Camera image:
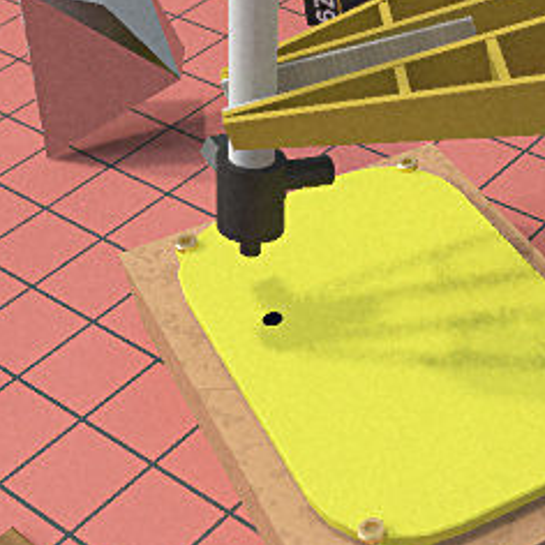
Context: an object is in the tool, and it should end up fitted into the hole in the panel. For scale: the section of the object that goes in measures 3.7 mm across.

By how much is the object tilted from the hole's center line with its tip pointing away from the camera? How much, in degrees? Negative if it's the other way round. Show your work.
If it were straight, the object would be seen about 53° from end-on
It's seen about 59° from end-on
Its tail end leans 59 - 53 = 6° farther from the camera, so its tip points closer to the camera
=> -6
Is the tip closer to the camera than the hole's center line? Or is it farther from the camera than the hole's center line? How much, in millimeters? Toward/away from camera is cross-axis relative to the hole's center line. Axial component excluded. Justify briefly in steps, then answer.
Tip at (250, 252), hole at (272, 318)
Gap along the axis ≈ 17.9 mm
Pushed straight in, it lands at (268, 329)
Its miss has a component of 10.0 px closer to the camera
Scale that way ≈ 3.6 px/mm
Offset = 10.0 / 3.6 = 2.8 mm
=> closer, 2.8 mm
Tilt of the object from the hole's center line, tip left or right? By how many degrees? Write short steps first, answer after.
Tip at (250, 252)
30 mm back along its center line: (252, 82)
If it were straight, that would be at (212, 93)
The difference has a component of 41.4 px right
At about 6.63 px/mm, that's 41.4 / 6.63 = 6.2 mm
Its tail end leans asin(6.2 / 30) = 12° that way, so its tip points left
=> left, 12°
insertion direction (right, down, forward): [0.05, 0.65, 0.76]
